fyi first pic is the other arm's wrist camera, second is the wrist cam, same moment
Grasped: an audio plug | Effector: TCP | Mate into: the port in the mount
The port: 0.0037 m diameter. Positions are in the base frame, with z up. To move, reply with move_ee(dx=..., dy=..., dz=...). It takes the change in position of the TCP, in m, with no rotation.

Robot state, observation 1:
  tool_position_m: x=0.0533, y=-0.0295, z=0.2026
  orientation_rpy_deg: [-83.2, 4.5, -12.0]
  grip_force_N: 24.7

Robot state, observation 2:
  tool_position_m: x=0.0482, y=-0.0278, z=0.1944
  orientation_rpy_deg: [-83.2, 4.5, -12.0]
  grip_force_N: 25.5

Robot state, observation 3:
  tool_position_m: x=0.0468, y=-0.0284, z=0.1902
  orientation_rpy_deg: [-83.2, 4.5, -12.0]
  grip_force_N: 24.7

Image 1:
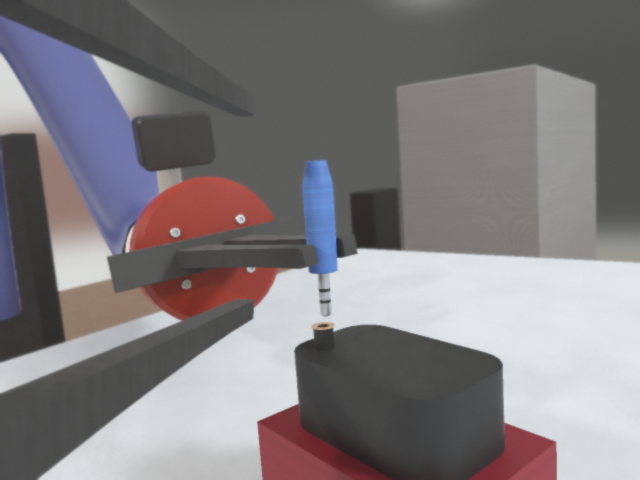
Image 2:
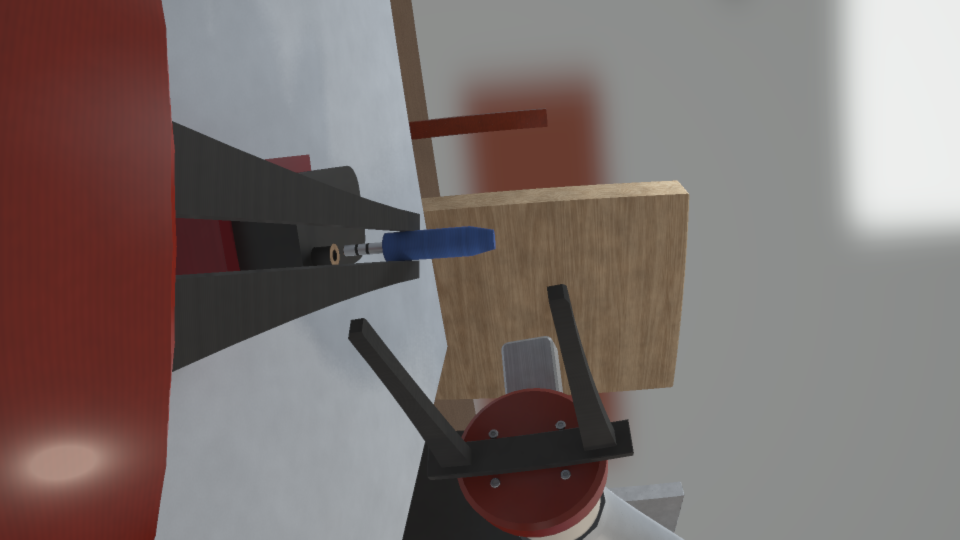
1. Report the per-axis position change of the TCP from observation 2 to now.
x=-0.0014, y=-0.0006, z=-0.0042
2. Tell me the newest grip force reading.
24.7 N
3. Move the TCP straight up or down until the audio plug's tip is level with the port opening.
move_ee(dx=0.0000, dy=0.0000, dz=-0.0033)
